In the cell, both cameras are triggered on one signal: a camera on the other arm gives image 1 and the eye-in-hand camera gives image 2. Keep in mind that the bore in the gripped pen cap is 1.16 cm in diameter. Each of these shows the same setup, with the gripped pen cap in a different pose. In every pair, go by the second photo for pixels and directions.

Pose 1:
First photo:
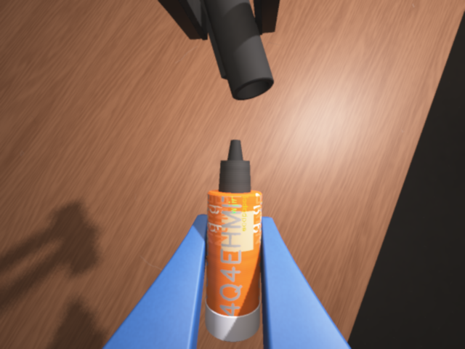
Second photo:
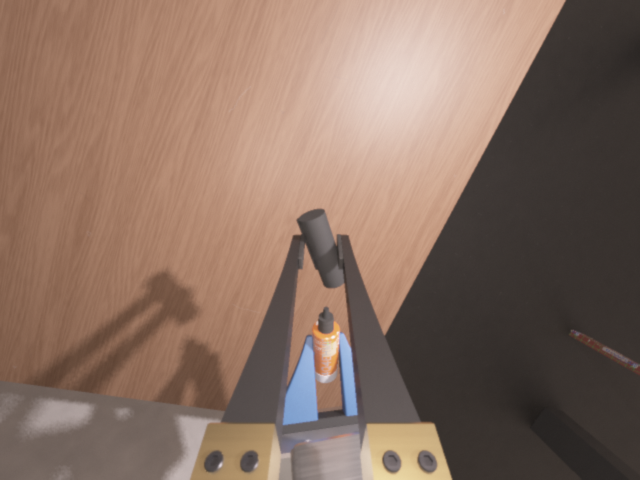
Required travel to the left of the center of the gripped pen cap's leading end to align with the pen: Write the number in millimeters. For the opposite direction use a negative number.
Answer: 5.0
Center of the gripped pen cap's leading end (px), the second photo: (334, 280)
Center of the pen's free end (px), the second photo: (326, 308)

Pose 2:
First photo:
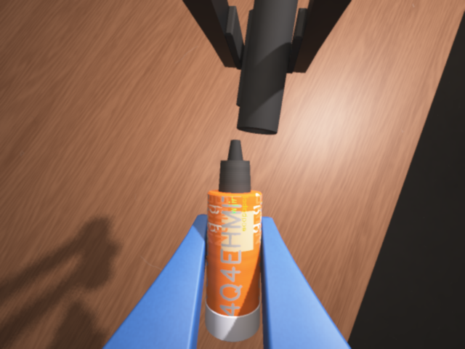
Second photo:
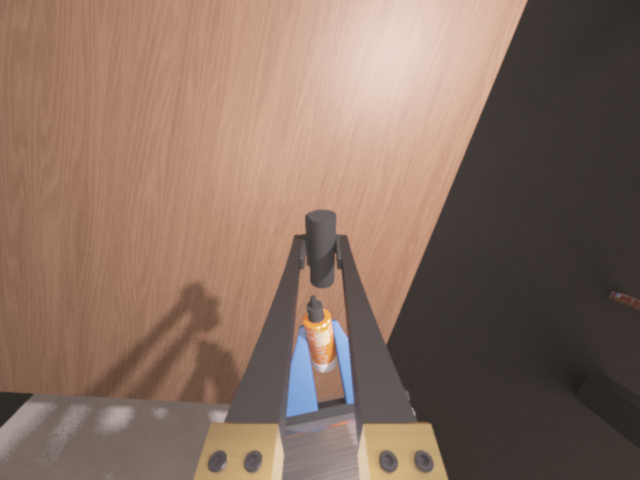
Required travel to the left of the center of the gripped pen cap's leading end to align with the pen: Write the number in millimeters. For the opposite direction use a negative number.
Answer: 7.6
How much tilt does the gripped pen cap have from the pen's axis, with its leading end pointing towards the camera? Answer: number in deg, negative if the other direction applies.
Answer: -3.9
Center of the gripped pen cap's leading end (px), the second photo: (322, 280)
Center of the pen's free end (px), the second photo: (312, 296)

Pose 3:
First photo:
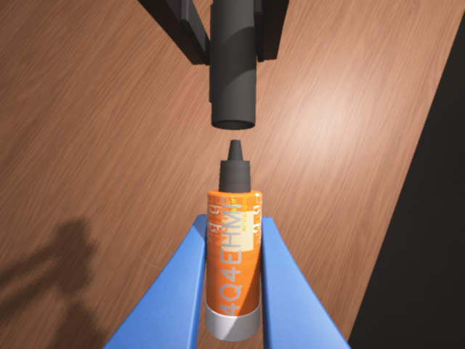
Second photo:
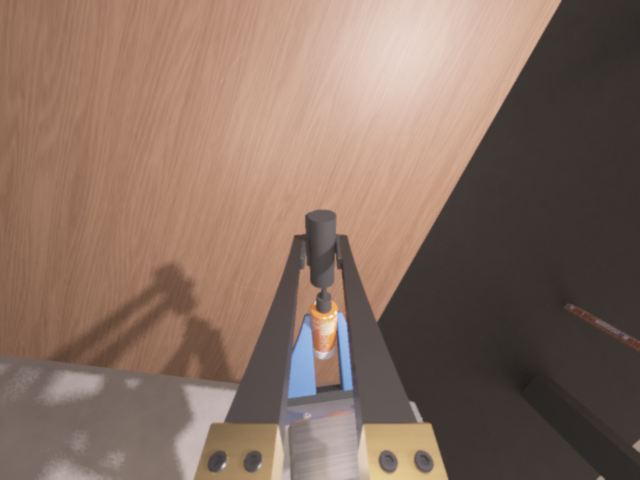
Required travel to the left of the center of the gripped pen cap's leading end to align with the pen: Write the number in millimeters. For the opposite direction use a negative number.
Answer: -1.2
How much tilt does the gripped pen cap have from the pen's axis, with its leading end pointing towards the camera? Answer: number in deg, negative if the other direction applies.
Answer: 0.0
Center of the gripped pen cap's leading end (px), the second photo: (322, 280)
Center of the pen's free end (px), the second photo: (323, 288)

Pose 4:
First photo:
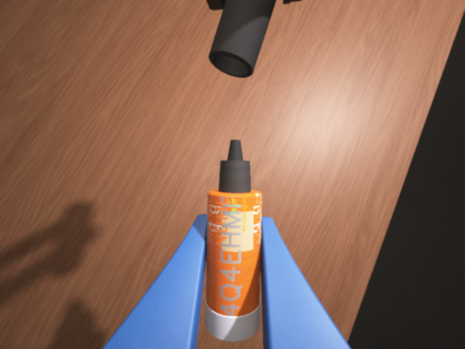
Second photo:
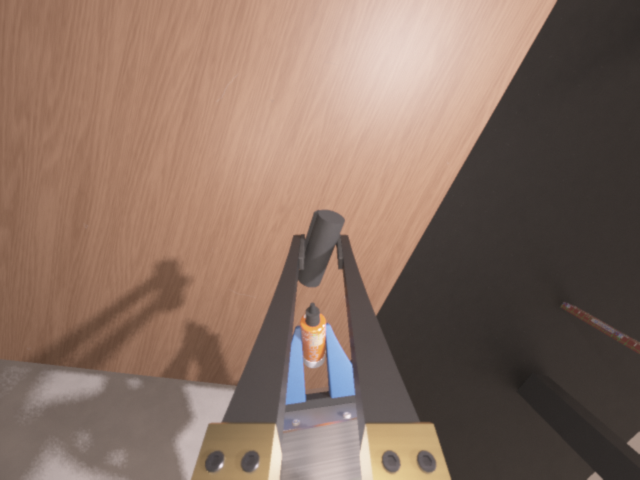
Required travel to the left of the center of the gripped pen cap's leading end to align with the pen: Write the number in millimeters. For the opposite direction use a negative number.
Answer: -1.9
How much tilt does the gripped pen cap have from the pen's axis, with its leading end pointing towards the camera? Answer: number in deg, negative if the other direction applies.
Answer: 0.6
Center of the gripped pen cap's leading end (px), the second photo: (308, 279)
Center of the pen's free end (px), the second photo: (312, 304)

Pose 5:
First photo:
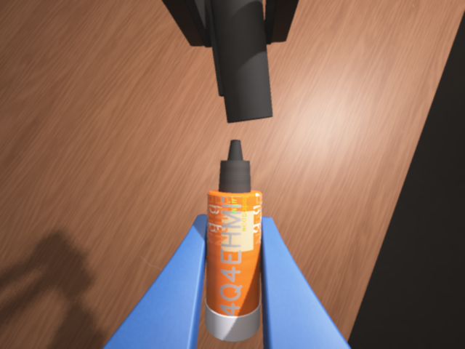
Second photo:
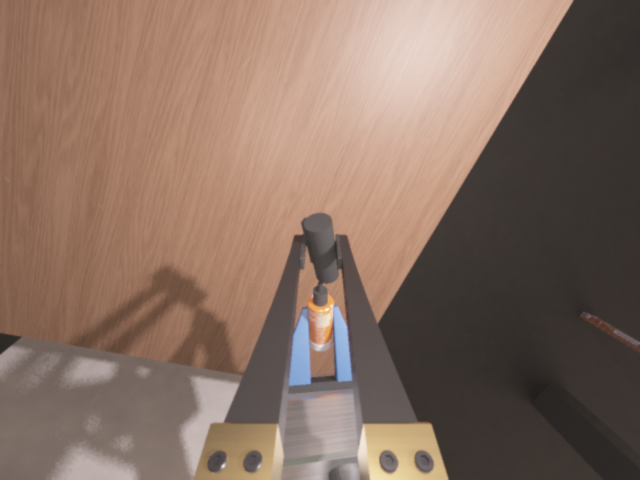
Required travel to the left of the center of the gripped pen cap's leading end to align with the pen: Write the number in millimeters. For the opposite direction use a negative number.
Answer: 4.7
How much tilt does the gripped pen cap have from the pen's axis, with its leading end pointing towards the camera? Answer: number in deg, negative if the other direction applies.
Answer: -13.3
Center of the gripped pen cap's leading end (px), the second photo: (327, 274)
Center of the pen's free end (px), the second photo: (320, 282)

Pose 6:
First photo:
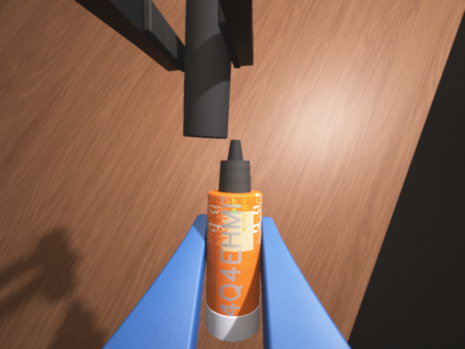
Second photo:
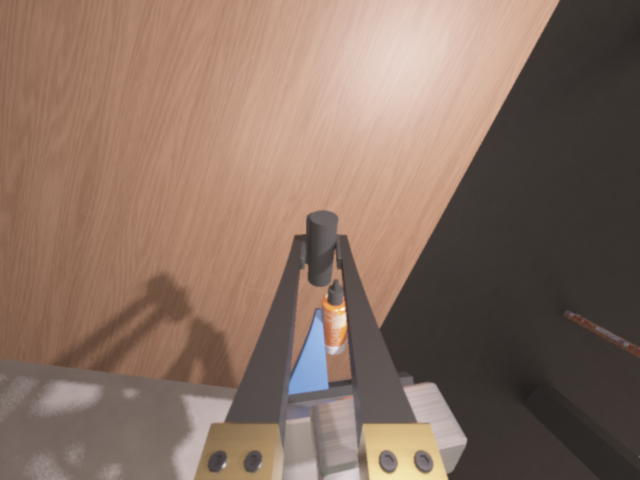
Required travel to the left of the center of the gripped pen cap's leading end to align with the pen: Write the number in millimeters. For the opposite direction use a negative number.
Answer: -10.7
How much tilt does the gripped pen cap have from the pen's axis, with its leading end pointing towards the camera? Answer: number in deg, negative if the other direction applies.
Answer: -6.5
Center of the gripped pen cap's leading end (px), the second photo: (319, 278)
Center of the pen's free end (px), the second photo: (336, 280)
